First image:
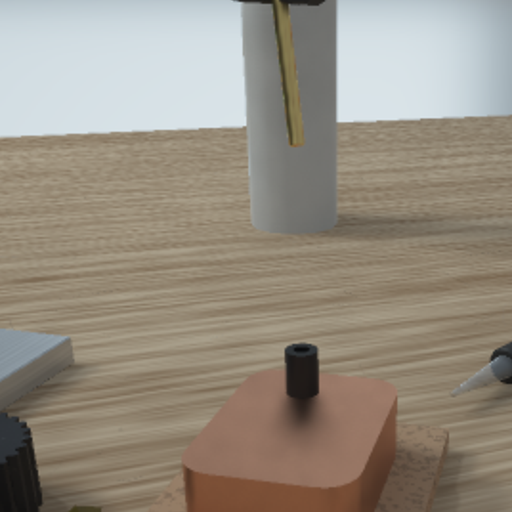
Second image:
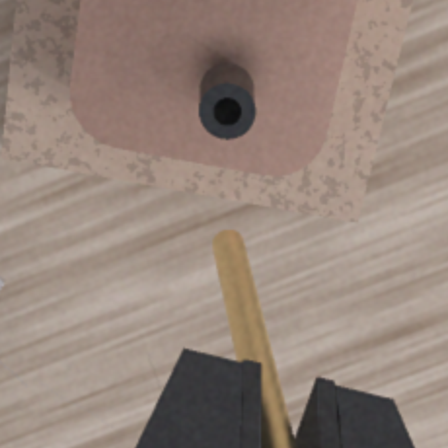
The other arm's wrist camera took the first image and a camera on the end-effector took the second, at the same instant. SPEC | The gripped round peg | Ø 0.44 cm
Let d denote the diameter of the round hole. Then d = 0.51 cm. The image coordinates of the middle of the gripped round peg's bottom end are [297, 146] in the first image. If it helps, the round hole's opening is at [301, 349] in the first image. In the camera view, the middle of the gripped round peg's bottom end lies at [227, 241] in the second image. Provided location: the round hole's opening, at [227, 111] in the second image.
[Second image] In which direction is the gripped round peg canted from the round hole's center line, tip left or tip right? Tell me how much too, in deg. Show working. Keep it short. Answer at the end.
Tip at [227, 241]
30 mm back along its center line: [258, 372]
If it were straight, that would be at [228, 341]
The difference has a component of 29.8 px right
At about 8.8 px/mm, that's 29.8 / 8.8 = 3.4 mm
Its rear end leans asin(3.4 / 30) = 7° that way, so its tip points left
Answer: Left, 7 deg

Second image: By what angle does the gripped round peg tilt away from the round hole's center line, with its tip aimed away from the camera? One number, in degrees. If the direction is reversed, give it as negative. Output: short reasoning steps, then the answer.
Tip at [227, 241]
30 mm back along its center line: [258, 372]
If it were straight, that would be at [228, 341]
The difference has a component of 33.2 px away from the camera
At about 7.84 px/mm, that's 33.2 / 7.84 = 4.2 mm
Its rear end leans asin(4.2 / 30) = 8° that way, so its tip points toward the camera
Answer: -8

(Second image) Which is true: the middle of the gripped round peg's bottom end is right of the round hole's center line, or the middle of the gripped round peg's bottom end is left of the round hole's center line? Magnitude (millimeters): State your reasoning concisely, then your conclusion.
Tip at [227, 241], round hole at [227, 111]
Gap along the axis ≈ 59.3 mm
Pushed straight in, it lands at [226, 115]
Its miss has a component of 1.0 px left
Scale that way ≈ 5.7 px/mm
Offset = 1.0 / 5.7 = 0.2 mm
Answer: Left, 0.2 mm

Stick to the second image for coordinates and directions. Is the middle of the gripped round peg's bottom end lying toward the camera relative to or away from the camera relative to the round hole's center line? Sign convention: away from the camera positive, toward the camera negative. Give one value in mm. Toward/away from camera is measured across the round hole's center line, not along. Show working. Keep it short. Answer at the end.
The second image: tip at [227, 241], round hole at [227, 111]
The first image: tip at [297, 146], round hole at [301, 349]
Let g be the gap along the axis, d the offset away from the second image's camera, and s the offset to the right in the second image
s ≈ -0.2 mm
In the second image it looks 16.9 mm out along the axis: 0.27 g + 0.96 d = 16.9
In the first image it looks 55.1 mm out along the axis: 0.92 g + 0.38 d + 0.04 s = 55.1
Solving: g = 59.5 mm, d = 0.9 mm
Answer: 0.9
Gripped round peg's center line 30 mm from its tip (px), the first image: [283, 28]
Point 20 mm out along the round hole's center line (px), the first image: [299, 285]
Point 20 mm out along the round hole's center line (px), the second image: [227, 146]
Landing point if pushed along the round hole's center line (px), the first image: [302, 348]

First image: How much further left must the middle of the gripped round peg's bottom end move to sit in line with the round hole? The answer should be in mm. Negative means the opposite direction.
0.2
